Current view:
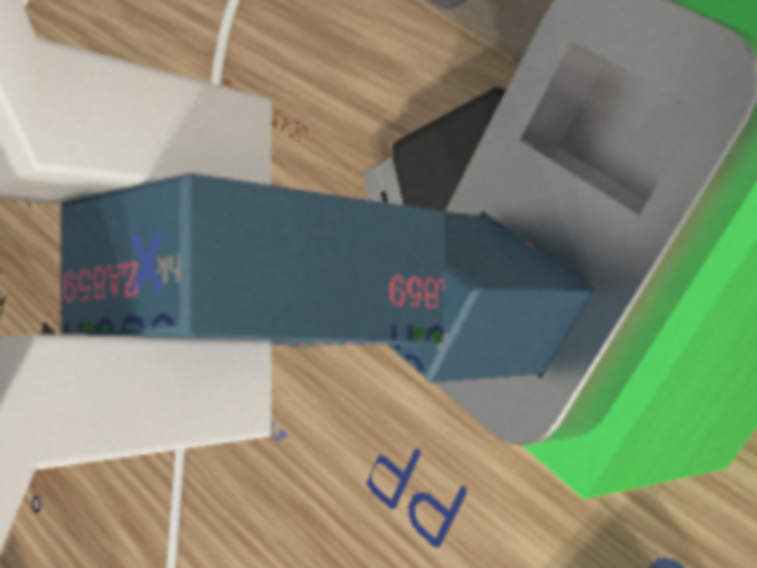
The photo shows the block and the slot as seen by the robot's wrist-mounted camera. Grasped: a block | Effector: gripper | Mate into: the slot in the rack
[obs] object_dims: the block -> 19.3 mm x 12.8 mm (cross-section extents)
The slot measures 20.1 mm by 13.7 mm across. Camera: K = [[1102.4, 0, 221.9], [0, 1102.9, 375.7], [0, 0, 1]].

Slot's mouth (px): (604, 126)
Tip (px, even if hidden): (374, 283)
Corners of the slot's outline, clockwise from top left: (571, 40), (702, 110), (639, 215), (519, 140)
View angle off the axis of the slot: 31 degrees
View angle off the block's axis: 43 degrees
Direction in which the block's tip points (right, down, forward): [0.77, 0.00, 0.64]
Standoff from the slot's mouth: 37.3 mm
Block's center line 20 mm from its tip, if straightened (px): (231, 281)
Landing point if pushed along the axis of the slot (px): (569, 287)

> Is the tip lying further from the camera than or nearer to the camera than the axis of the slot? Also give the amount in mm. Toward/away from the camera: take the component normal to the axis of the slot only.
1.2 mm further

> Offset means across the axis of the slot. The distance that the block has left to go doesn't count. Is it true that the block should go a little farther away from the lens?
No

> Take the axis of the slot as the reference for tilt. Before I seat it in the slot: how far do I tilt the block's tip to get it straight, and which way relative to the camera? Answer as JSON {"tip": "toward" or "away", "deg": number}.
{"tip": "away", "deg": 2}

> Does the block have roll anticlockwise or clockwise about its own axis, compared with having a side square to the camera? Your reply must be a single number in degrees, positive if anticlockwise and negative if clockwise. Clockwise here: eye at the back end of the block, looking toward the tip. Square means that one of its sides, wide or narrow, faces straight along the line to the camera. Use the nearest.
7

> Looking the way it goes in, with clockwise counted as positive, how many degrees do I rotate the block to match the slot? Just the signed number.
+35

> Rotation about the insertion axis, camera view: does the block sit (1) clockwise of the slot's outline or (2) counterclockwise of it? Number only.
2

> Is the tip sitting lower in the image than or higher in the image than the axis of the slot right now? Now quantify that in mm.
20.1 mm lower
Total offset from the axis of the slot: 20.1 mm
